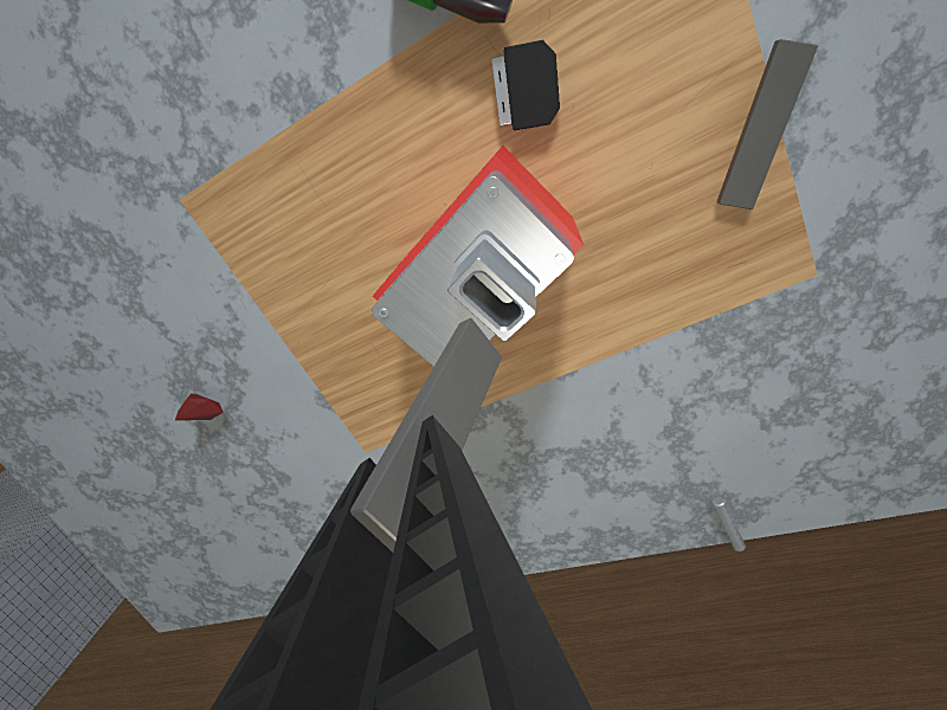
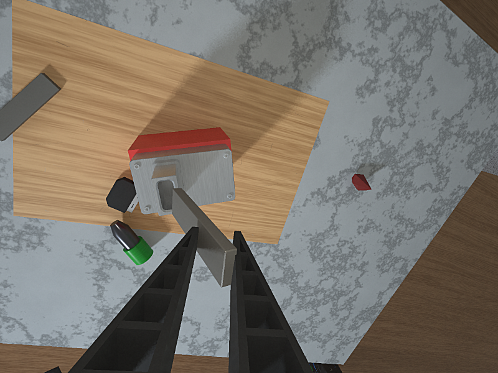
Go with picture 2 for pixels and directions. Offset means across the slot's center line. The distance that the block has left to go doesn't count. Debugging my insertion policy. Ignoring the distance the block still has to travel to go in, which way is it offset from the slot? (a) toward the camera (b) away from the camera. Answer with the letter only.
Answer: a
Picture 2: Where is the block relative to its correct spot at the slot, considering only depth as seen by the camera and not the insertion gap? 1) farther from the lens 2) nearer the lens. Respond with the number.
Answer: 2
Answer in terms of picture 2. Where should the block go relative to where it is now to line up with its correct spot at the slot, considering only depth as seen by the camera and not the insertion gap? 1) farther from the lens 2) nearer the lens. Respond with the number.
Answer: 1
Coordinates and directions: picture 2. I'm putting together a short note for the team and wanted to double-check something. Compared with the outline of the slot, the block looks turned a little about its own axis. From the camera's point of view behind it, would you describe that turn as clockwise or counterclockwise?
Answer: Clockwise
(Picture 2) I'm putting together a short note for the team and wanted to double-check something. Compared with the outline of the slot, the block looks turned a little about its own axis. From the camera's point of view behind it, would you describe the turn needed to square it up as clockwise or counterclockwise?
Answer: Counterclockwise
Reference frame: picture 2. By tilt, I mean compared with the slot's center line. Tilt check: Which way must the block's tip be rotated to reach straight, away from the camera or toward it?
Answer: The tip must be rotated 3° toward the camera.
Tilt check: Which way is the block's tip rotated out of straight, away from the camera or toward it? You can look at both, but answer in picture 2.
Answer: The tip is rotated 3° away from the camera.
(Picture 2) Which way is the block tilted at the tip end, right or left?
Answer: Left
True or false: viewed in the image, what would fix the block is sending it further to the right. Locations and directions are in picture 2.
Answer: False
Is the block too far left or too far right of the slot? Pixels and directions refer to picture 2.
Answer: right
